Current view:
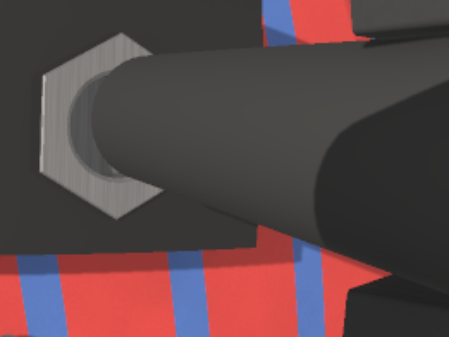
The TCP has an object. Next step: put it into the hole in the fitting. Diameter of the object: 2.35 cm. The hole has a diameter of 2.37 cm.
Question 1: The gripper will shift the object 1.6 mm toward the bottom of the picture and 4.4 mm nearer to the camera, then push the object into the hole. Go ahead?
Not yet. That move goes the wrong way. Swing the object's back end 3.6 degrees toward the top of the picture, pivoting on its tip. Shift the object 1.6 mm toward the bottom of the picture and 4.4 mm further from the camera. Then guide it straight in.

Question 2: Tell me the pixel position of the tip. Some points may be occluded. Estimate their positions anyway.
(149, 118)

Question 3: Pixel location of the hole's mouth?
(120, 126)

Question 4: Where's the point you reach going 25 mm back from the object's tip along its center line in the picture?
(214, 127)

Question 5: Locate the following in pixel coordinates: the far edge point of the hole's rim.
(168, 125)

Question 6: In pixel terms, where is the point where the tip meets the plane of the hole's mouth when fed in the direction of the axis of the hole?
(102, 119)

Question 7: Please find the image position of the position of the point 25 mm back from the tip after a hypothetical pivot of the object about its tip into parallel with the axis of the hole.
(213, 116)

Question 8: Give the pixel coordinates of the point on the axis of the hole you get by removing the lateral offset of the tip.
(170, 126)

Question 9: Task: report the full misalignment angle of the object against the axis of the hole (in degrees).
3.6
